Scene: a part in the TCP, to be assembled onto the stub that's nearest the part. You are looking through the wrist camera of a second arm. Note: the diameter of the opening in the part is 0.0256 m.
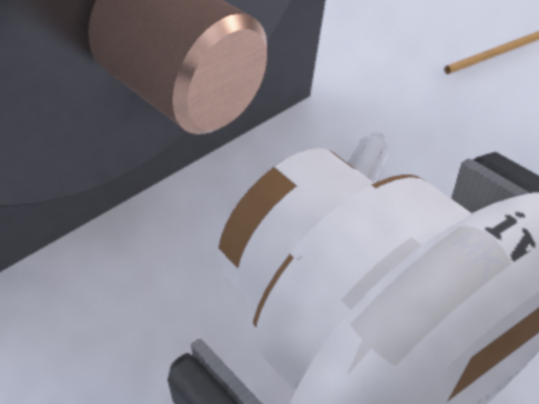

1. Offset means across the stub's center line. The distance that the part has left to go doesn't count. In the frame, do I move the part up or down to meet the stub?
up

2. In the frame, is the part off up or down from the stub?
down

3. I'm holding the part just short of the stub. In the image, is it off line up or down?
down

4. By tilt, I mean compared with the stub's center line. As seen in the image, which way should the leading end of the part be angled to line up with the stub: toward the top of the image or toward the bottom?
bottom

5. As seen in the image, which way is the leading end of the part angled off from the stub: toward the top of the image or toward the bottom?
top

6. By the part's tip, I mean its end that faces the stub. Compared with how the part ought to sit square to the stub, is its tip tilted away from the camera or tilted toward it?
Away from the camera
